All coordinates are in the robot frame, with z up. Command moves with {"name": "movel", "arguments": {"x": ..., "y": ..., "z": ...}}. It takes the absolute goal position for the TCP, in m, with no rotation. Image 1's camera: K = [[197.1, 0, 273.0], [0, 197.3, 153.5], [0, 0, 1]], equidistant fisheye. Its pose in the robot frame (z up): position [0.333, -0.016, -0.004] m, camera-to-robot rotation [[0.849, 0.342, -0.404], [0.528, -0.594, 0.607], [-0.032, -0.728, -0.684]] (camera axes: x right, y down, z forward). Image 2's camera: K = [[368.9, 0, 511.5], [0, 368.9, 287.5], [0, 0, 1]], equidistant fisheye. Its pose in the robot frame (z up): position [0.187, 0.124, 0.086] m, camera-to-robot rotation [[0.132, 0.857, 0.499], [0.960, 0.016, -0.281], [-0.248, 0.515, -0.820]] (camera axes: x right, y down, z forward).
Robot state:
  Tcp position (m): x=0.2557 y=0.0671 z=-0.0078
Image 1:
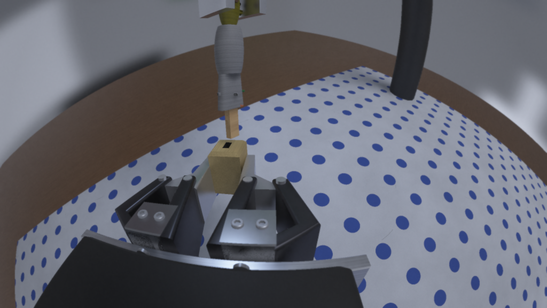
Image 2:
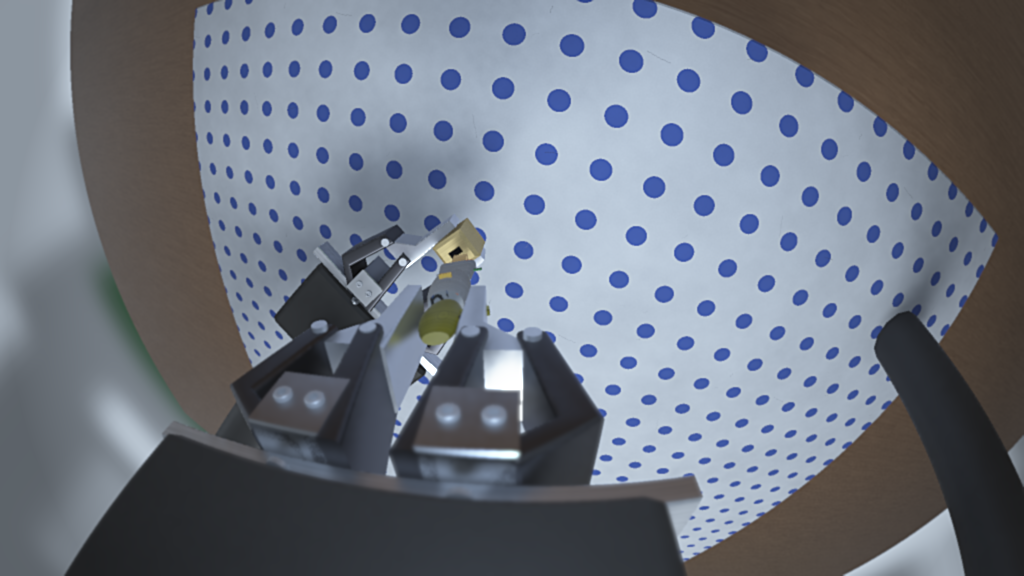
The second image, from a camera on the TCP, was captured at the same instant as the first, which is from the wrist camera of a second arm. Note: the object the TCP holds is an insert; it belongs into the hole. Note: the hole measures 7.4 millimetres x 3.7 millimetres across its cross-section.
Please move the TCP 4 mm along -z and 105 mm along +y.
{"name": "movel", "arguments": {"x": 0.2557, "y": 0.1721, "z": -0.0118}}
